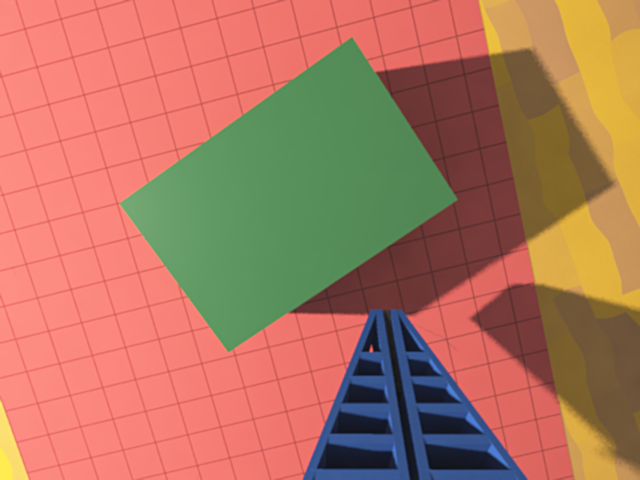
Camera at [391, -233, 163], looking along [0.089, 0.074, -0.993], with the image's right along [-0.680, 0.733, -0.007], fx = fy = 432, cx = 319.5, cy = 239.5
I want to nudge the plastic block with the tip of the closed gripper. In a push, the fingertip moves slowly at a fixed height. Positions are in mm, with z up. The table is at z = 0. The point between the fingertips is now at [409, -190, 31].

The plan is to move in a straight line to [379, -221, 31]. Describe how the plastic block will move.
It slides, and turns counterclockwise by about 25° (seen from above).

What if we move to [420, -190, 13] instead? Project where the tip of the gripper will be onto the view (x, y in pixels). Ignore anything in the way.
[356, 330]
